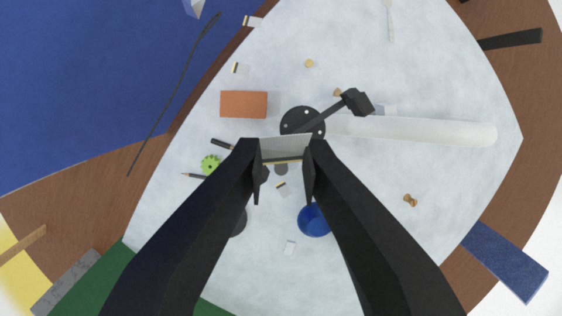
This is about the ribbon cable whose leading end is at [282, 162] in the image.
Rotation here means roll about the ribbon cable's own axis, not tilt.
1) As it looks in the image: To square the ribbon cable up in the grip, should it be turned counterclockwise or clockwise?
clockwise
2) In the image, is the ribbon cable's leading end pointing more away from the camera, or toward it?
away
